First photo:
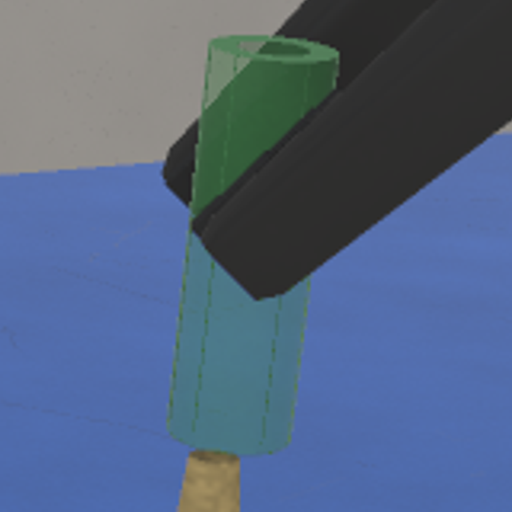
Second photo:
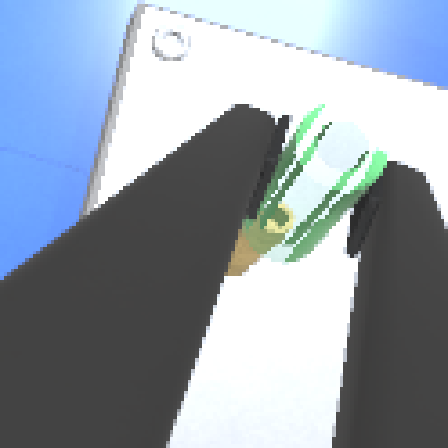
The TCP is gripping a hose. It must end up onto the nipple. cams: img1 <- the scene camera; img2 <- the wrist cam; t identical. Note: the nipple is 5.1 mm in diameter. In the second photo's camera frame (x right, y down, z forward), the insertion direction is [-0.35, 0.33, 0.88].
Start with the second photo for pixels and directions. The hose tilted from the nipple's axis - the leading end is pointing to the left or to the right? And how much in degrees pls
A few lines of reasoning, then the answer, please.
Leading end at (282, 224)
30 mm back along its center line: (341, 147)
If it were straight, that would be at (361, 154)
The difference has a component of 20.5 px to the left
At about 9.43 px/mm, that's 20.5 / 9.43 = 2.2 mm
Its rear end leans asin(2.2 / 30) = 4° that way, so its leading end points to the right
=> Right, 4°
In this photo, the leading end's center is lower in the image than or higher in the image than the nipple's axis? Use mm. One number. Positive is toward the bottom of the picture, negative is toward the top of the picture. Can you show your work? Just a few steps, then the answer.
Leading end at (282, 224), nipple at (278, 217)
Gap along the axis ≈ 1.5 mm
Pushed straight on, it lands at (279, 227)
Its miss has a component of 9.3 px toward the bottom of the picture
Scale that way ≈ 8.03 px/mm
Offset = 9.3 / 8.03 = 1.2 mm
=> +1.2
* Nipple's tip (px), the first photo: (214, 456)
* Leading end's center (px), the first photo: (227, 436)
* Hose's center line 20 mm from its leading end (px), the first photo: (257, 187)
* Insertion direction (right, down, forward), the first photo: [-0.05, 0.96, 0.28]
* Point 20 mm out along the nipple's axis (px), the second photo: (327, 173)
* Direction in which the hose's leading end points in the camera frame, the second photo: [-0.28, 0.35, 0.89]
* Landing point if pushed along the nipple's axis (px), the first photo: (226, 454)
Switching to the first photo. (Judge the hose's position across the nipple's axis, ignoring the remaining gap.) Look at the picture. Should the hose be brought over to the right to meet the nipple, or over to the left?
left
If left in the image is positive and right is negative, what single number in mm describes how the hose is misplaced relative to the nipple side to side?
-0.9 mm
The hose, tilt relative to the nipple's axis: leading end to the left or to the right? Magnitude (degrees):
Left, 1°
